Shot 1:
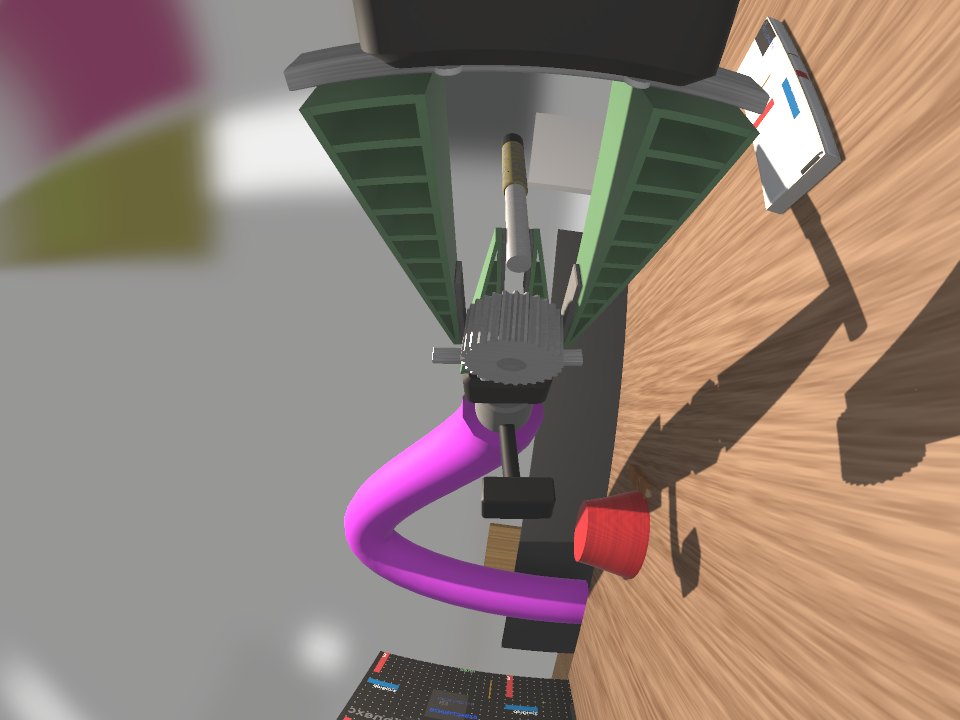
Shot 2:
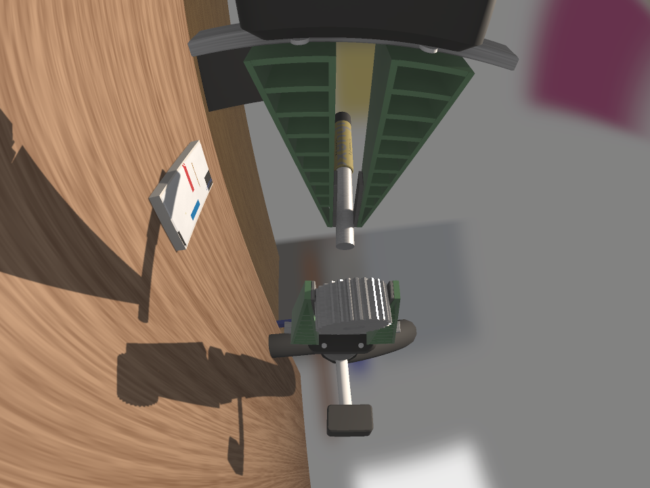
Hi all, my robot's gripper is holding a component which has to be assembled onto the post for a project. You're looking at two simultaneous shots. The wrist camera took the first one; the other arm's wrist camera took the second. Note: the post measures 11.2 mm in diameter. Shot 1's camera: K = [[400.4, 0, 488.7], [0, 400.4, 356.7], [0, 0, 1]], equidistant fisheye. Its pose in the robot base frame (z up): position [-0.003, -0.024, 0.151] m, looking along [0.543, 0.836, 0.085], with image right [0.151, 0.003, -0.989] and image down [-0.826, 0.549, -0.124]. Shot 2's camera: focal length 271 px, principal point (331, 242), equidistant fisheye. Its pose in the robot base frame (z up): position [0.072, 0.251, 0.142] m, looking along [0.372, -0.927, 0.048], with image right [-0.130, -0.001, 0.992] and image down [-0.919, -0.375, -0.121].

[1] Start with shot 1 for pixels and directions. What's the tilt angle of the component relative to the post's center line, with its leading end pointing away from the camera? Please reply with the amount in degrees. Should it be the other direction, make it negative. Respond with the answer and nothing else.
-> -4
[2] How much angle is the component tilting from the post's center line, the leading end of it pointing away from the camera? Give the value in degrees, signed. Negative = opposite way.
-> -4
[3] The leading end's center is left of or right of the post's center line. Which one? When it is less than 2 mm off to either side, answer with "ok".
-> Left
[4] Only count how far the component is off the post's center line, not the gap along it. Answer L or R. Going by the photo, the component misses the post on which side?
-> L
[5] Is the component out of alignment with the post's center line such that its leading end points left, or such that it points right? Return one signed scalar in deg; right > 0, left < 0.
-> 5
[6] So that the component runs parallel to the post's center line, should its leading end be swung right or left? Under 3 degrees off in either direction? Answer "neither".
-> Left
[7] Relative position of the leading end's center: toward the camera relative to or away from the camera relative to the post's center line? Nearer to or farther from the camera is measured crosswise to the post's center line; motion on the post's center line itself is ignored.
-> Away
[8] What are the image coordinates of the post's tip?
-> (519, 264)
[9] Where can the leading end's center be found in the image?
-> (514, 319)
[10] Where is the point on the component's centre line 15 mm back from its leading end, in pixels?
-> (512, 351)
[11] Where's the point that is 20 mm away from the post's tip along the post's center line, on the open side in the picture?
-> (520, 298)
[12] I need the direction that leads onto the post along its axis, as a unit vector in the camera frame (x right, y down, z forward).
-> [0.01, -0.85, 0.52]
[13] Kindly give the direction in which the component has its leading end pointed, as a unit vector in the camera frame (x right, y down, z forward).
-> [0.09, -0.89, 0.44]
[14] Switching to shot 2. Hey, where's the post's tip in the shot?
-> (345, 246)
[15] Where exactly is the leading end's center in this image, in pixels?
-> (350, 290)
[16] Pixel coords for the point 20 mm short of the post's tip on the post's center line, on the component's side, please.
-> (345, 278)
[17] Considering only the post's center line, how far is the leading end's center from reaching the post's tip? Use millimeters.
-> 28.0 mm
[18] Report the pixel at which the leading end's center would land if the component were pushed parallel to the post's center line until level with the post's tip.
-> (349, 243)
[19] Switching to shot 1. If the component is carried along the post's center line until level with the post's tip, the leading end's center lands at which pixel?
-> (513, 270)
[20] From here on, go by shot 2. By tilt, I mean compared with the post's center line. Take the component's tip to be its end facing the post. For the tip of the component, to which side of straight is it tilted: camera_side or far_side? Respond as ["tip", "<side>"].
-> ["tip", "far_side"]
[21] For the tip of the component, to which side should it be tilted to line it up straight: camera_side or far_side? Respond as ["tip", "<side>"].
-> ["tip", "camera_side"]
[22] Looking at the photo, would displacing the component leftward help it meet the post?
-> Yes
